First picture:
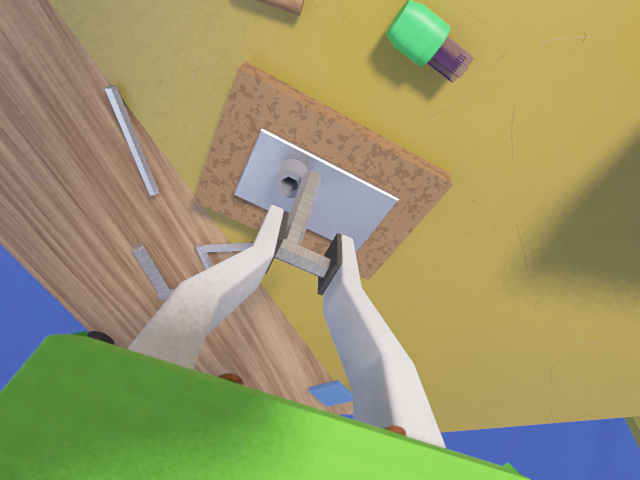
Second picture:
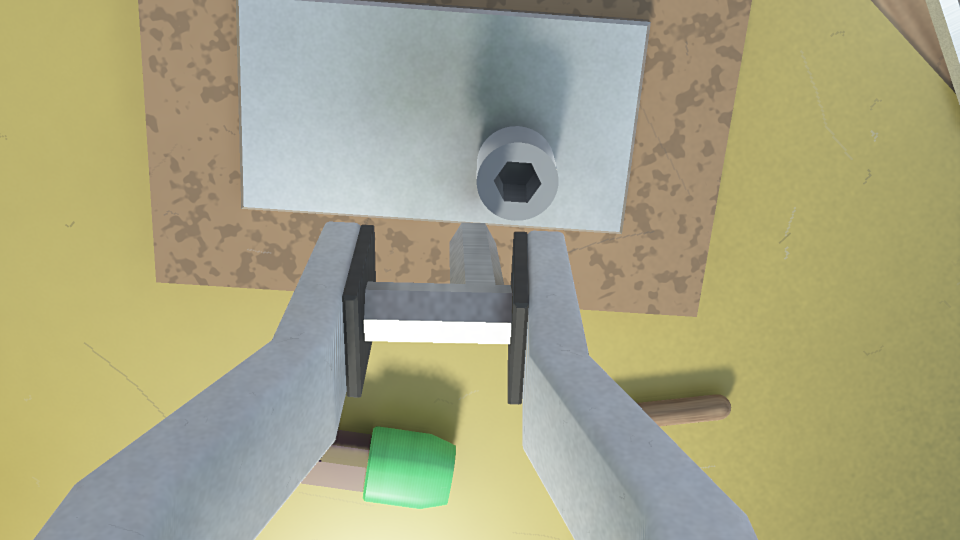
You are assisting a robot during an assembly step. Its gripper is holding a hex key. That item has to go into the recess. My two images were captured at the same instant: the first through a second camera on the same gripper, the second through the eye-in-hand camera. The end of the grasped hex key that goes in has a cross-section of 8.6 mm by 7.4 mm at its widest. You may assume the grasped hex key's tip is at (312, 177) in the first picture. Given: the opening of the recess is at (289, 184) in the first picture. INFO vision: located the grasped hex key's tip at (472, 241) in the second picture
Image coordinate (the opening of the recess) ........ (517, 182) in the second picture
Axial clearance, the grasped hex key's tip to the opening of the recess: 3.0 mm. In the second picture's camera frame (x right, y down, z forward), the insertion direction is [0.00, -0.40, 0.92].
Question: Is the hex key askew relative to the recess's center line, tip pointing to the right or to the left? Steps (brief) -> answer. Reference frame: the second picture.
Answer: Tip at (472, 241)
50 mm back along its center line: (481, 322)
If it were straight, that would be at (470, 373)
The difference has a component of 13.2 px to the right
At about 7.19 px/mm, that's 13.2 / 7.19 = 1.8 mm
Its back end leans asin(1.8 / 50) = 2° that way, so its tip points to the left
Answer: left

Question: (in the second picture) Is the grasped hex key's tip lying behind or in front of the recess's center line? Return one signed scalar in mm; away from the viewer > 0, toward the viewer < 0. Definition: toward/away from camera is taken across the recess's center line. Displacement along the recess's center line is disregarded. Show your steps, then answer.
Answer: The second picture: tip at (472, 241), recess at (517, 182)
The first picture: tip at (312, 177), recess at (289, 184)
Let g be the gap along the axis, d the offset away from the second picture's camera, and s the offset to the right in the second picture
s ≈ -8.7 mm
In the second picture it looks 10.0 mm out along the axis: 0.32 g + 0.95 d + 0.07 s = 10.0
In the first picture it looks -6.7 mm out along the axis: 0.55 g - 0.84 d - 0.03 s = -6.7
Solving: g = 2.9 mm, d = 10.2 mm
Answer: 10.2

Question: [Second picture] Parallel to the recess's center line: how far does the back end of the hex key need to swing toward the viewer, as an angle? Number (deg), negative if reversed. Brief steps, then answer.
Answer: Tip at (472, 241)
50 mm back along its center line: (481, 322)
If it were straight, that would be at (470, 373)
The difference has a component of 48.5 px toward the viewer
At about 6.38 px/mm, that's 48.5 / 6.38 = 7.6 mm
Its back end leans asin(7.6 / 50) = 9° that way, so its tip points away from the viewer
Answer: -9

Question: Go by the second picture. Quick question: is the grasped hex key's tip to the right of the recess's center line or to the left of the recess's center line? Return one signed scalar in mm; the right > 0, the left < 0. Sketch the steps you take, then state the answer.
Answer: Tip at (472, 241), recess at (517, 182)
Gap along the axis ≈ 3.0 mm
Pushed straight in, it lands at (472, 235)
Its miss has a component of 46.8 px to the left
Scale that way ≈ 5.37 px/mm
Offset = 46.8 / 5.37 = 8.7 mm
Answer: -8.7

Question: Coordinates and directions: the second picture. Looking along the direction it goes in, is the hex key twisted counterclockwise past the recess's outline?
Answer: Yes.

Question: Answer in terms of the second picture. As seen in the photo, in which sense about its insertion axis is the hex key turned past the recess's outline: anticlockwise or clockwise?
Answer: anticlockwise

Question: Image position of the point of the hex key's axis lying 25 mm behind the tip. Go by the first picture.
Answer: (300, 214)

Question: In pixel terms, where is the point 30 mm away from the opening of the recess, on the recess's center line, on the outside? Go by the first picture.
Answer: (276, 222)

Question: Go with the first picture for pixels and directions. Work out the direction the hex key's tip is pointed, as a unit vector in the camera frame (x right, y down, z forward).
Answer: [0.20, -0.72, 0.67]

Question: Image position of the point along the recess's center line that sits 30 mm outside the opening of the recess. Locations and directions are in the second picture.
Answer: (524, 242)

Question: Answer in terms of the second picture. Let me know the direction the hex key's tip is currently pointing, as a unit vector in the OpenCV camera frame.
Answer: [-0.03, -0.26, 0.97]

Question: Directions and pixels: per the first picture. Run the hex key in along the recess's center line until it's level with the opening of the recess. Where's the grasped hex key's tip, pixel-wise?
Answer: (313, 173)

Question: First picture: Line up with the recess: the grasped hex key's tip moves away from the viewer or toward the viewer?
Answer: away

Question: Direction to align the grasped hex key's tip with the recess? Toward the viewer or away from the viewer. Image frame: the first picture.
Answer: away
